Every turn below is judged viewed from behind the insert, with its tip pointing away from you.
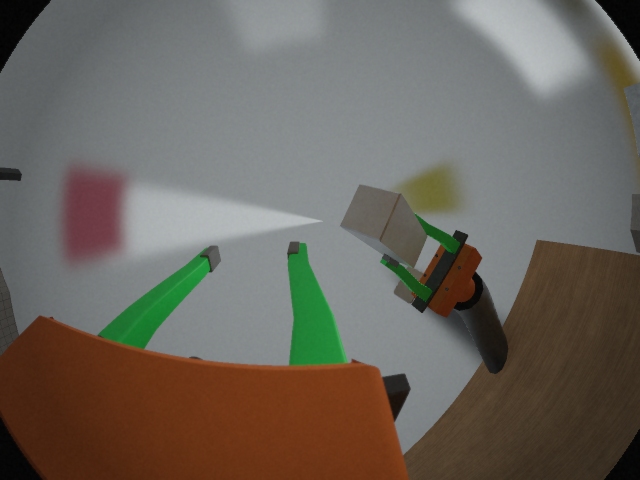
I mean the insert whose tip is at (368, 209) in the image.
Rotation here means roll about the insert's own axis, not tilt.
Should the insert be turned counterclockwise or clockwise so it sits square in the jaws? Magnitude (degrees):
8° counterclockwise
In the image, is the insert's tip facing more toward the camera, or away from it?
toward
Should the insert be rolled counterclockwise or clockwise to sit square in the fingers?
counterclockwise
